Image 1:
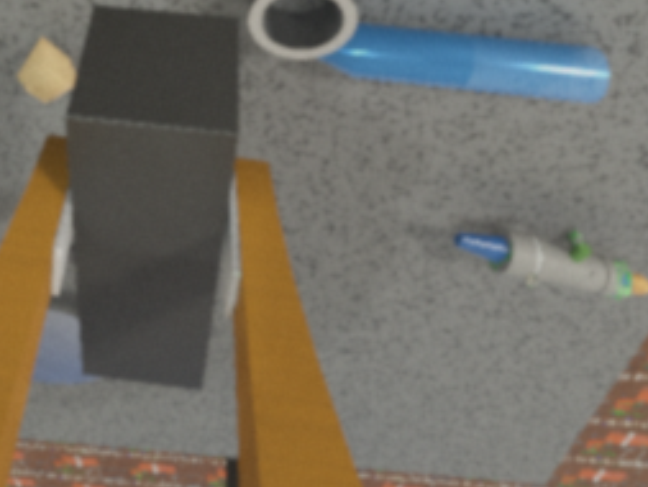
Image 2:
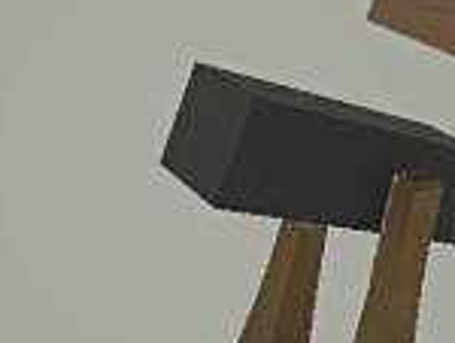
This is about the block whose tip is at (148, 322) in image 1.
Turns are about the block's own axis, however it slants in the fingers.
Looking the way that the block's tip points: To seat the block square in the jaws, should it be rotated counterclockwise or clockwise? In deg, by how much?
0.9° counterclockwise
